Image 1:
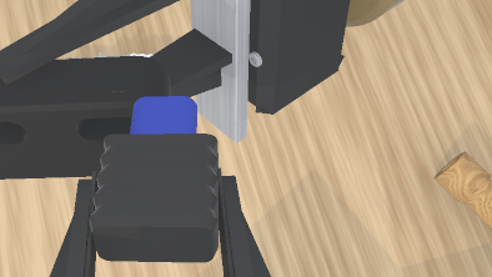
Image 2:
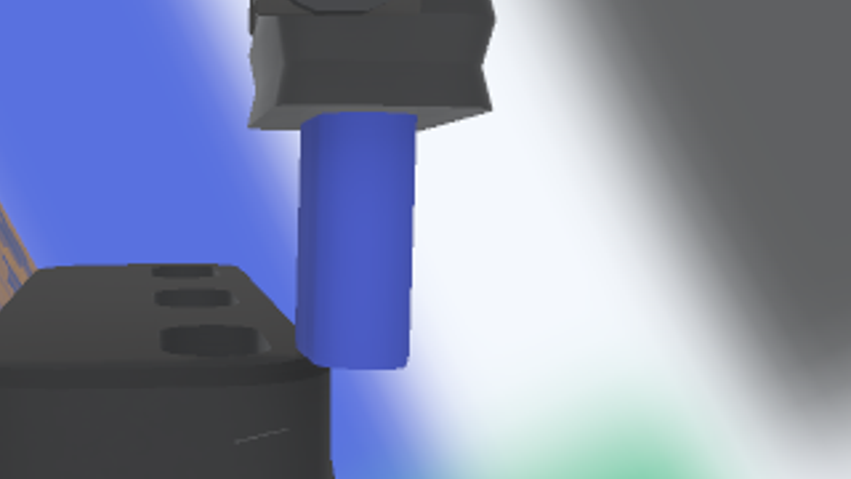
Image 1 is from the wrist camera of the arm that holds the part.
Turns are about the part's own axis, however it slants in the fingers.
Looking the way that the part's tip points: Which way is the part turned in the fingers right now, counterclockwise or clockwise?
Counterclockwise

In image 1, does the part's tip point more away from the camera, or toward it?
Away

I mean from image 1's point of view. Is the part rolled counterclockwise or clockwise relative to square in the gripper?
Counterclockwise
